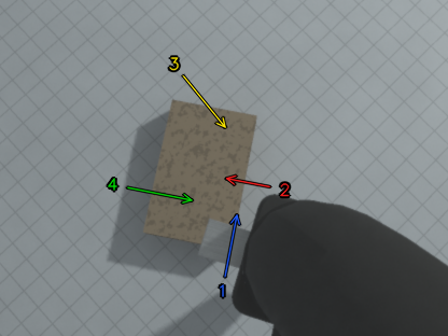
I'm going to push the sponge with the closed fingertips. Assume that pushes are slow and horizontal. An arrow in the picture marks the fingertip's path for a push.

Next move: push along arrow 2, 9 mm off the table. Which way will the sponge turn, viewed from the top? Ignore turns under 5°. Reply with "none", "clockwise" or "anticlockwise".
none
